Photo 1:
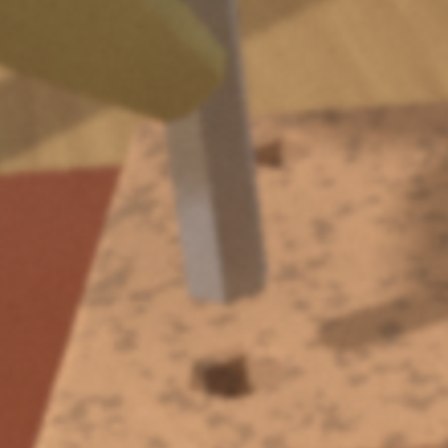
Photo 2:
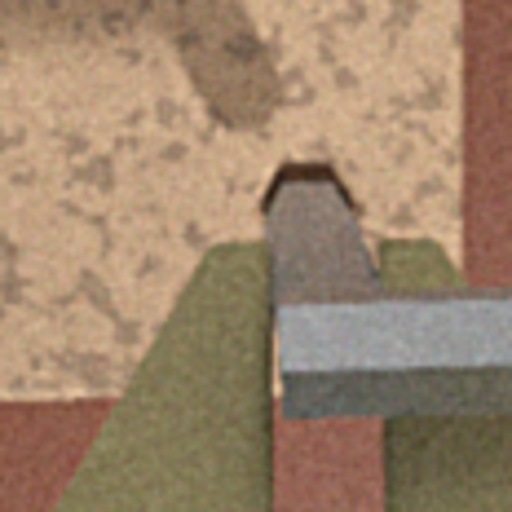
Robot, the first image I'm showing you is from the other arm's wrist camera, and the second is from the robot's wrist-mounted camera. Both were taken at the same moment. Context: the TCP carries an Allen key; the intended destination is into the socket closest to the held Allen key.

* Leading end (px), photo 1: [229, 286]
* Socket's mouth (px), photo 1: [240, 370]
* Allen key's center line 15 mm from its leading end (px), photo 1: [207, 125]
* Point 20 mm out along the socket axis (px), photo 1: [211, 157]
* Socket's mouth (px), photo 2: [306, 205]
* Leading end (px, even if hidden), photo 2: [308, 223]
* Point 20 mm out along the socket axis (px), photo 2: [308, 253]
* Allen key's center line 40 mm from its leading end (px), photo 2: [343, 343]
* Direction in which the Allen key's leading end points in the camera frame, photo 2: [-0.03, -0.20, 0.98]
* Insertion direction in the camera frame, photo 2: [0.01, -0.21, 0.98]
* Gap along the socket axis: 8 mm
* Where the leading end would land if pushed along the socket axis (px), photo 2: [307, 204]
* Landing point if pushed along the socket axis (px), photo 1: [240, 370]
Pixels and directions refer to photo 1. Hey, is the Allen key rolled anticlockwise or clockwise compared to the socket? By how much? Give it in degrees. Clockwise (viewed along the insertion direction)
0.0 degrees
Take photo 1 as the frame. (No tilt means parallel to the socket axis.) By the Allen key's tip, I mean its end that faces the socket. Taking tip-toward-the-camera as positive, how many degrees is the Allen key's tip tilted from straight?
-2.2 degrees
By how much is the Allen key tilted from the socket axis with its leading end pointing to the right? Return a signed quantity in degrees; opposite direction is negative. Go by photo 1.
-0.1
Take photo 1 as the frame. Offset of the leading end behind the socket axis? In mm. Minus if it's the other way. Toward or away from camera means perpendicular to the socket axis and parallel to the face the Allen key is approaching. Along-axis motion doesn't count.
0
